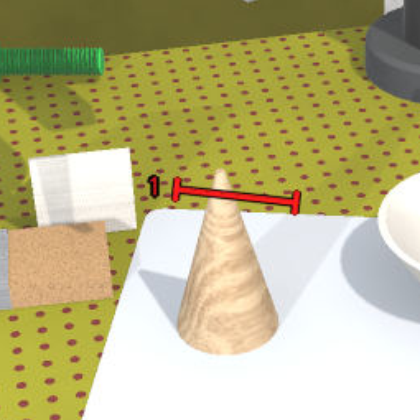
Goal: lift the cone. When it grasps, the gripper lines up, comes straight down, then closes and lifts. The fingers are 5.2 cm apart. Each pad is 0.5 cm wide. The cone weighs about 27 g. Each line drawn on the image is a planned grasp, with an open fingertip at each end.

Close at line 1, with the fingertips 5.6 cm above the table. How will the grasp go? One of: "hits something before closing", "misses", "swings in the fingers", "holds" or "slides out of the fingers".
misses
